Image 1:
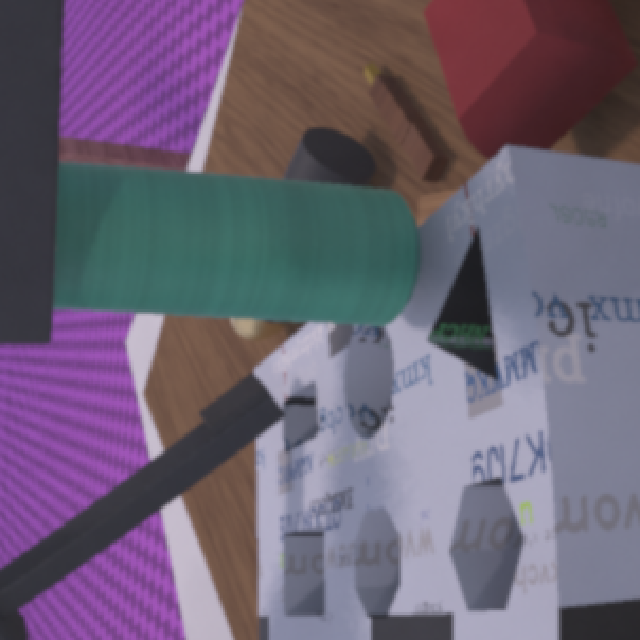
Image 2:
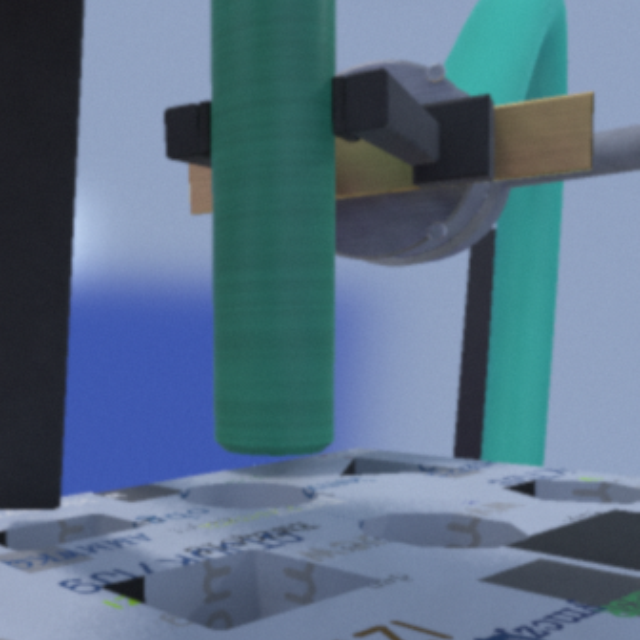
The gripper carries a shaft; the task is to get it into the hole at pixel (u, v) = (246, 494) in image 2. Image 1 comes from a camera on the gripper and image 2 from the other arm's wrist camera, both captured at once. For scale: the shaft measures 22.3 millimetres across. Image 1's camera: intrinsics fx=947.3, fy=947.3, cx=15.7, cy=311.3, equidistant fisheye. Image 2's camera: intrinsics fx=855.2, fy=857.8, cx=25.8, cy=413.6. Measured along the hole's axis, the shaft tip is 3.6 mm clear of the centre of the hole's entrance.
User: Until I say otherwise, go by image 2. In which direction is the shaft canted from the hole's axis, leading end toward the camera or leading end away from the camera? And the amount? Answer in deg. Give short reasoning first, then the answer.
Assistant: If it were straight, the shaft would be seen about 82° from end-on
It's seen about 83° from end-on
Its tail end leans 83 - 82 = 1° away from the camera, so its leading end points toward the camera
Answer: 1° toward
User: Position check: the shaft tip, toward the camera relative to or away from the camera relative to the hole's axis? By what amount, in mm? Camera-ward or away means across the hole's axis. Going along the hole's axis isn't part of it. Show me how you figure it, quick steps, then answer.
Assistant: Image 2: leading end at (273, 449), hole at (246, 494)
Image 1: leading end at (395, 258), hole at (367, 376)
Let g be the gap along the axis, d the offset away from image 2's camera, and s the offset to the right in image 2
s ≈ 4.7 mm
In image 2 it looks 8.6 mm out along the axis: 0.98 g + 0.19 d = 8.6
In image 1 it looks -19.4 mm across the axis (down is positive): -0.84 d + 0.55 s = -19.4
Solving: g = 3.7 mm, d = 26.2 mm
Answer: 26.2 mm away
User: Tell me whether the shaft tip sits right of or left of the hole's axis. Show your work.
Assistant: Leading end at (273, 449), hole at (246, 494)
Gap along the axis ≈ 3.6 mm
Pushed straight in, it lands at (273, 468)
Its miss has a component of 27.0 px right
Scale that way ≈ 5.79 px/mm
Offset = 27.0 / 5.79 = 4.7 mm
Answer: right
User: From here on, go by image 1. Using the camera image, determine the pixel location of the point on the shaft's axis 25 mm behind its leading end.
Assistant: (252, 248)
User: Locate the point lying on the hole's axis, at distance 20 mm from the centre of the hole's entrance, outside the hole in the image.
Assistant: (265, 373)
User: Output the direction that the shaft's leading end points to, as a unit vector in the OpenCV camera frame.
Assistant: [1.00, 0.05, 0.07]
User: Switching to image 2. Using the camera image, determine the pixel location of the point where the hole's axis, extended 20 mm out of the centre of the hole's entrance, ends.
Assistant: (244, 373)
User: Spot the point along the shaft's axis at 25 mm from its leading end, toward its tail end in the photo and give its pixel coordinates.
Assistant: (272, 318)
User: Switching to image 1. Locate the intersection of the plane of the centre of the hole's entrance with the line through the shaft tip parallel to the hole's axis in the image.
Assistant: (414, 260)
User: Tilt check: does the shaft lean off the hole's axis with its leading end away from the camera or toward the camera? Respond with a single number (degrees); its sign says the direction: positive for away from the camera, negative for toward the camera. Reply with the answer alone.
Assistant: 1
